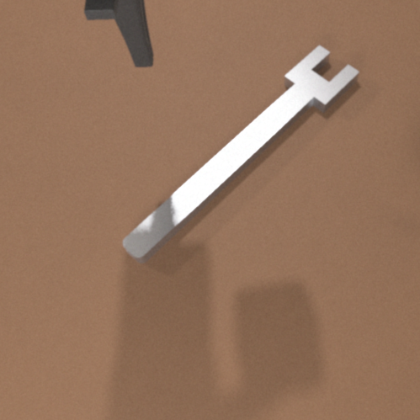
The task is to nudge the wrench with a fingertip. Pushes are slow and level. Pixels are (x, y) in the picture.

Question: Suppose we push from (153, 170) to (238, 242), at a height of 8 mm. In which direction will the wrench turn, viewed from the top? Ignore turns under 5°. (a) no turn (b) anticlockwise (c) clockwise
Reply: b
